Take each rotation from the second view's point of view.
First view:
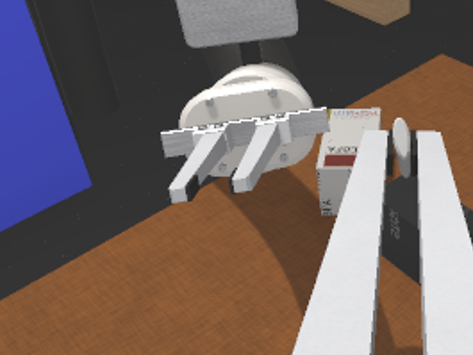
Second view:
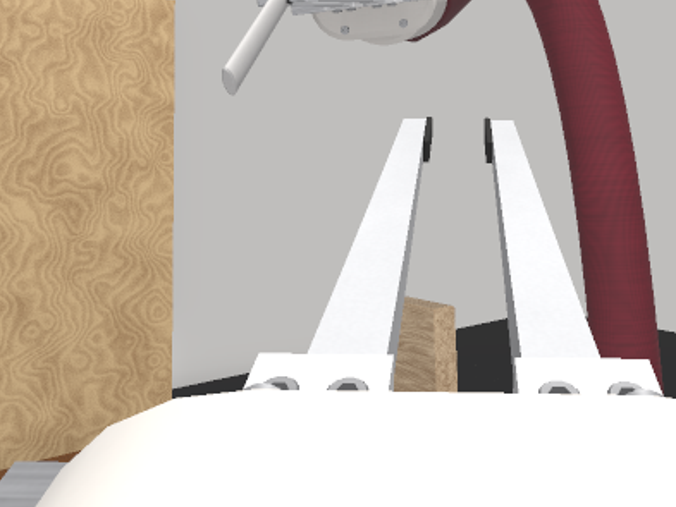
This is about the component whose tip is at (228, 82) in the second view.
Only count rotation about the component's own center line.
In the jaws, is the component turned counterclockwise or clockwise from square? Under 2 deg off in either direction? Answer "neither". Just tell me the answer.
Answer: Clockwise
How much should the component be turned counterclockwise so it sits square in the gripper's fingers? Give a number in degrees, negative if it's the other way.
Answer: +9.4
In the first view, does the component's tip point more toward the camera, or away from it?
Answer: Away
